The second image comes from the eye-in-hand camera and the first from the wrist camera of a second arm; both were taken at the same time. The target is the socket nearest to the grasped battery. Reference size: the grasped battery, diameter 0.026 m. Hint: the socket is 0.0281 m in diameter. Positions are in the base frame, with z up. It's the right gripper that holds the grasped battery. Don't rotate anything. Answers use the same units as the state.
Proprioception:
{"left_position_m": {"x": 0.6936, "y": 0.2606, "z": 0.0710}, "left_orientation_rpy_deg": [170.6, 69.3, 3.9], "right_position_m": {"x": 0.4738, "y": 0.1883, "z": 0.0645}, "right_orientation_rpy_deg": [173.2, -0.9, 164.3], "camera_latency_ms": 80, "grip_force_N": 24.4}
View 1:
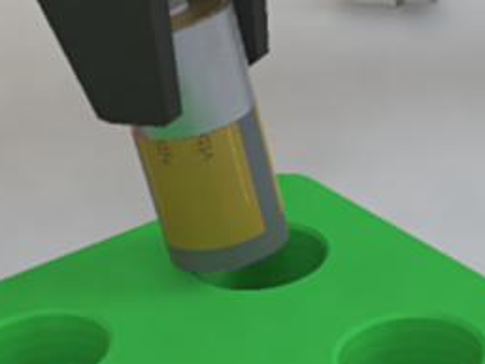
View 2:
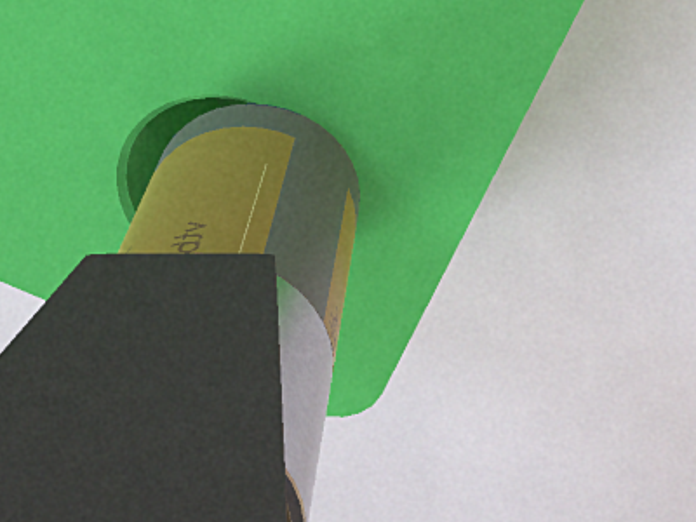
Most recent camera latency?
80 ms
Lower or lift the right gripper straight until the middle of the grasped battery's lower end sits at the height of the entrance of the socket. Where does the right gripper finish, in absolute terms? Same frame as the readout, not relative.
{"x": 0.4738, "y": 0.1883, "z": 0.0618}
